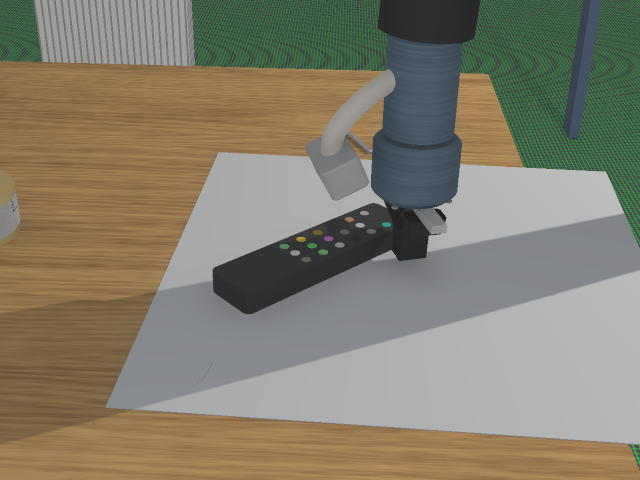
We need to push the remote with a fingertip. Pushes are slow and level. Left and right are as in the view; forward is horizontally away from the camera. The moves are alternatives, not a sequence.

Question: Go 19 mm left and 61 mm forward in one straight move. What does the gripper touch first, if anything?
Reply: The remote

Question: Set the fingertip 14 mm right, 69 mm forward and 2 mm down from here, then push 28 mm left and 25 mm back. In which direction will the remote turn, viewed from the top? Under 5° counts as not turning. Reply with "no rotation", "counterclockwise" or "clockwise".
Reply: no rotation

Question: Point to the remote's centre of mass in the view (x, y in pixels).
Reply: (316, 254)
